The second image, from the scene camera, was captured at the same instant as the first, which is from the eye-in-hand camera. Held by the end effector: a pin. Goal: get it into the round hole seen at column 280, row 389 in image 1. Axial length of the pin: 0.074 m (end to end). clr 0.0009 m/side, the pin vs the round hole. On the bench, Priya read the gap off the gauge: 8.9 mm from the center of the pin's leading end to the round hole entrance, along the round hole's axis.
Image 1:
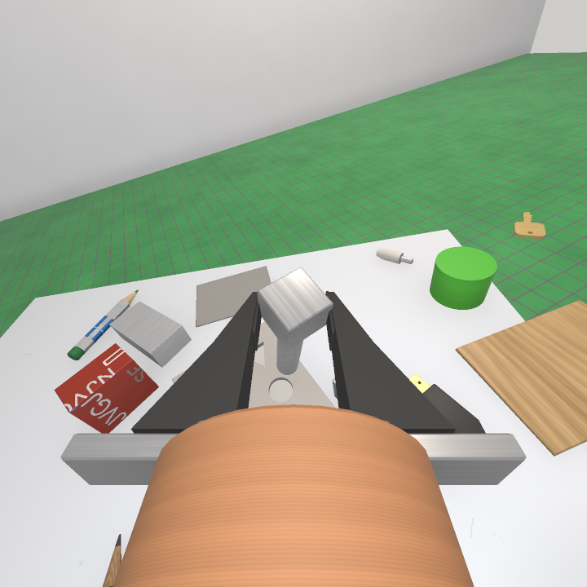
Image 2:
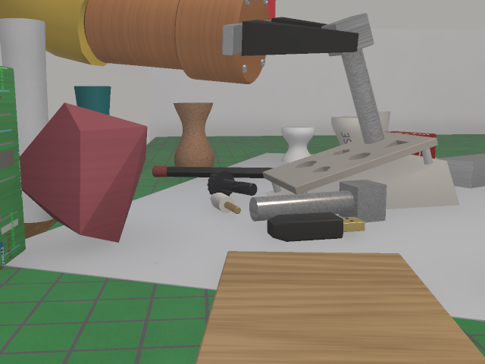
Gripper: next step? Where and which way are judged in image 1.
Swing the pin's rear end 3° left, pivoting on its tip. Shift the pin 5 mm left and 11 mm toward the camera. Then push it straight in.
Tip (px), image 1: (287, 364)
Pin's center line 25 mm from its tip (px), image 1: (289, 347)
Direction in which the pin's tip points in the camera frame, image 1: [-0.06, 0.54, 0.84]
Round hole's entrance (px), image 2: (359, 156)
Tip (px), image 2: (374, 140)
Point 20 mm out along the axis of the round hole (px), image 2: (352, 125)
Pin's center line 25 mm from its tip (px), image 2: (364, 101)
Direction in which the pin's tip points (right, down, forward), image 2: [0.31, 0.92, 0.26]
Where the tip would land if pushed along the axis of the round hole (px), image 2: (377, 154)
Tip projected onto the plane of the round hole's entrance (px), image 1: (287, 369)

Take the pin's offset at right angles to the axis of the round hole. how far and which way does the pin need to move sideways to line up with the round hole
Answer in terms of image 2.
11 mm left

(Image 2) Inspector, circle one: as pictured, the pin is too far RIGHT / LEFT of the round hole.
Right
